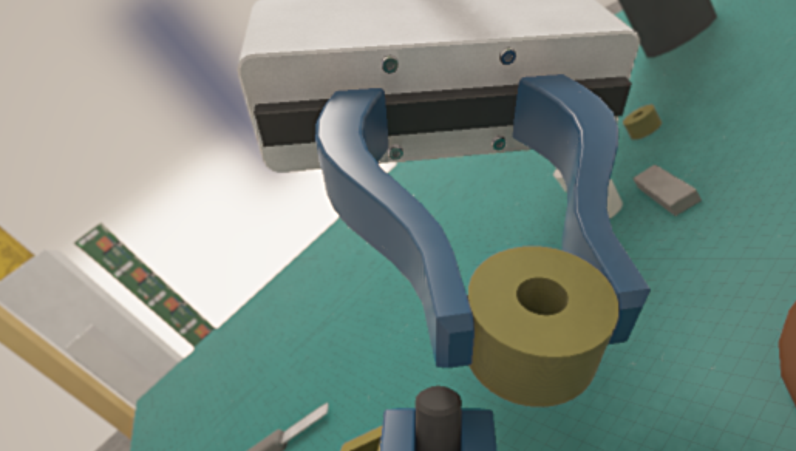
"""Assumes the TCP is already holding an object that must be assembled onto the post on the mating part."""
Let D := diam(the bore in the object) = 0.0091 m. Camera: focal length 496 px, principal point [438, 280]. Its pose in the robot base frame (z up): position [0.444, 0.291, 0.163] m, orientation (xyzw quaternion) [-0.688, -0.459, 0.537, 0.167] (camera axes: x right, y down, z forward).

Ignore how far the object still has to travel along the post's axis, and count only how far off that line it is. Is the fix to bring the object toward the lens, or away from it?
Toward the lens, 11 mm.
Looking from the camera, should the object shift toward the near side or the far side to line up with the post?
Near side
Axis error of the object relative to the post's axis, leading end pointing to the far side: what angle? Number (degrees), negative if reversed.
21
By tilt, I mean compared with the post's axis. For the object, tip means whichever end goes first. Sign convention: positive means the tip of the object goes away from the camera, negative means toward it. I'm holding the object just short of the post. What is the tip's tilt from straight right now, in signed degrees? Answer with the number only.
21
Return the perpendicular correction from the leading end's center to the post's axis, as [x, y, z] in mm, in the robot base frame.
[9.1, -14.5, 10.8]
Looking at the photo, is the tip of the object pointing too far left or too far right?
It's pointing too far left.
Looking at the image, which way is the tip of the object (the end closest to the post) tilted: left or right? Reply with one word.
left
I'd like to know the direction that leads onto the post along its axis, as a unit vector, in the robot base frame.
[0.03, -0.59, -0.81]
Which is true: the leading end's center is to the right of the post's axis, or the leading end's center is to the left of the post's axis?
right
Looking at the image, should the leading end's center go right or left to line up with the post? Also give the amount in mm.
left, 17 mm
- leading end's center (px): [530, 349]
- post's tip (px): [438, 397]
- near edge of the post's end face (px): [436, 410]
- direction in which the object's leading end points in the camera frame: [0.00, 0.70, 0.72]
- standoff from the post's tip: 5 mm
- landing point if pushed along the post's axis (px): [528, 368]
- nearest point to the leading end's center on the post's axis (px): [438, 376]
